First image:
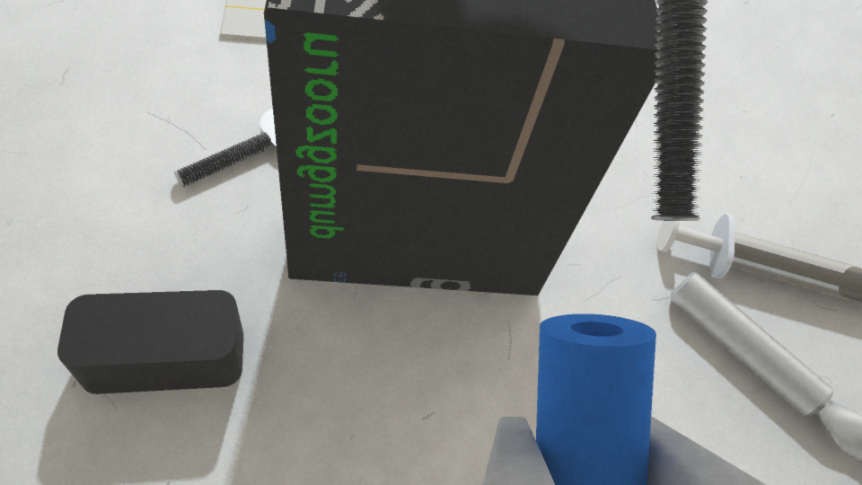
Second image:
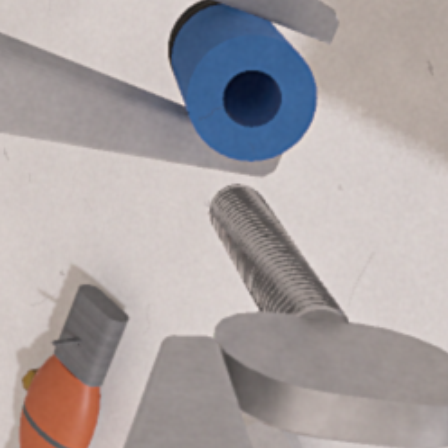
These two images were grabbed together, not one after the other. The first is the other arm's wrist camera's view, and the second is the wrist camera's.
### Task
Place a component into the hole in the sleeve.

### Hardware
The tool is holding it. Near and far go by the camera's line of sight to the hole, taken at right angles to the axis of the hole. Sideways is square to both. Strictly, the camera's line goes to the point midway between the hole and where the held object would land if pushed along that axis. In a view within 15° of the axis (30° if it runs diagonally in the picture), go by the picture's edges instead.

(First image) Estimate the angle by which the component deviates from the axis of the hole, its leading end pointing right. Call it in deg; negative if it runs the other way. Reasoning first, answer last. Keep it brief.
Leading end at (675, 220)
20 mm back along its center line: (681, 22)
If it were straight, that would be at (688, 19)
The difference has a component of 6.1 px left
At about 10.63 px/mm, that's 6.1 / 10.63 = 0.6 mm
Its back end leans asin(0.6 / 20) = 2° that way, so its leading end points right
Answer: 2
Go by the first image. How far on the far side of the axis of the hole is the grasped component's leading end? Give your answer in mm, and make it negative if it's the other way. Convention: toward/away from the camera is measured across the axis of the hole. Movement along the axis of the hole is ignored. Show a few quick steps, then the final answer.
The first image: leading end at (675, 220), hole at (596, 328)
The second image: leading end at (236, 210), hole at (252, 98)
Let g be the gap along the axis, d the offset away from the first image's camera, and s the offset to the right in the first image
s ≈ 7.2 mm
In the first image it looks 11.7 mm out along the axis: 0.96 g + 0.27 d - 0.01 s = 11.7
In the second image it looks 7.5 mm out along the axis: 0.25 g + 0.91 d + 0.33 s = 7.5
Solving: g = 11.6 mm, d = 2.5 mm
Answer: 2.5
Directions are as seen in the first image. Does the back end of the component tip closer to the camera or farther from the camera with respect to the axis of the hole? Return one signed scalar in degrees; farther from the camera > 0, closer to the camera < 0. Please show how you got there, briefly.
Leading end at (675, 220)
20 mm back along its center line: (681, 22)
If it were straight, that would be at (688, 19)
The difference has a component of 2.7 px farther from the camera
At about 1.63 px/mm, that's 2.7 / 1.63 = 1.7 mm
Its back end leans asin(1.7 / 20) = 5° that way, so its leading end points closer to the camera
Answer: 5
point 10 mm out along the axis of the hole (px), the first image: (601, 235)
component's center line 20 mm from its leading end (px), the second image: (294, 302)
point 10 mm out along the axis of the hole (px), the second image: (267, 124)
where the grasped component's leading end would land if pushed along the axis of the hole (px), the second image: (221, 173)
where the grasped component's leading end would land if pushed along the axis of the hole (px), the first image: (668, 328)
